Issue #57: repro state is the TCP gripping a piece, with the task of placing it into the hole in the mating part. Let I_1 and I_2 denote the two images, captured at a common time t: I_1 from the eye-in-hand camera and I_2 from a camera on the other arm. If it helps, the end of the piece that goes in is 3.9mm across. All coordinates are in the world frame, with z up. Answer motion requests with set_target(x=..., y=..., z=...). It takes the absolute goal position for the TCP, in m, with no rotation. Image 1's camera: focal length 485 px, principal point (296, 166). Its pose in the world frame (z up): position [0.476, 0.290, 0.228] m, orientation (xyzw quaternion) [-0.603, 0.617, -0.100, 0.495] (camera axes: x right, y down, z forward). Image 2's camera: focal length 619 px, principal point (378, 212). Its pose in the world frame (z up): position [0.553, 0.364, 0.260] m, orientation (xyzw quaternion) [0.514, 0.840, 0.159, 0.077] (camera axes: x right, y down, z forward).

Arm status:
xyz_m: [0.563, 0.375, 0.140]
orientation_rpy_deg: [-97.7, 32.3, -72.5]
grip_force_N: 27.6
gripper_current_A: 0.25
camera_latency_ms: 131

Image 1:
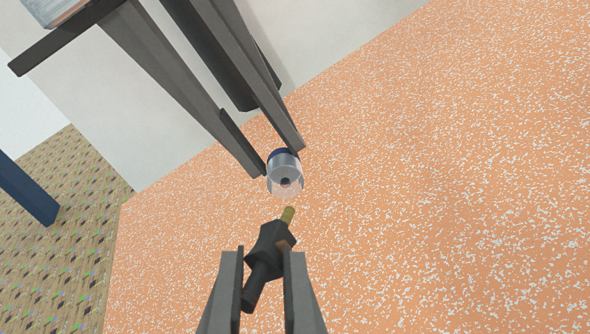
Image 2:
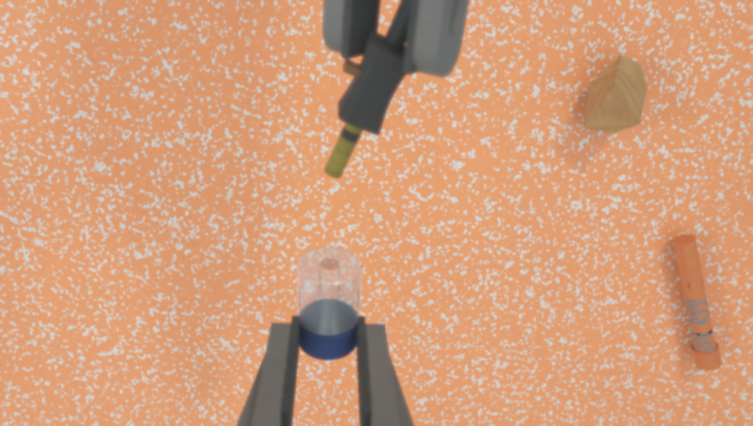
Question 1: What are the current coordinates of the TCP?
[0.563, 0.375, 0.140]
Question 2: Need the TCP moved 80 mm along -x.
set_target(x=0.483, y=0.375, z=0.140)
